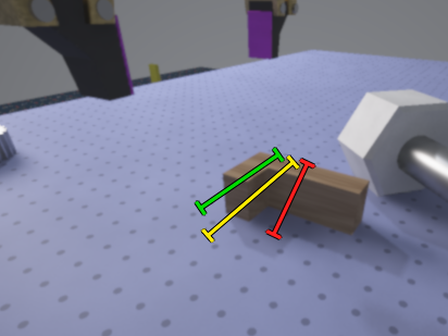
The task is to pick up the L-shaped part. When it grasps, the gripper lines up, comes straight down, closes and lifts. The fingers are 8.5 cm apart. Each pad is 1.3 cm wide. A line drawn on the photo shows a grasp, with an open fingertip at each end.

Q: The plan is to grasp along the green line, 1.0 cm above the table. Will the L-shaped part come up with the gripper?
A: No.
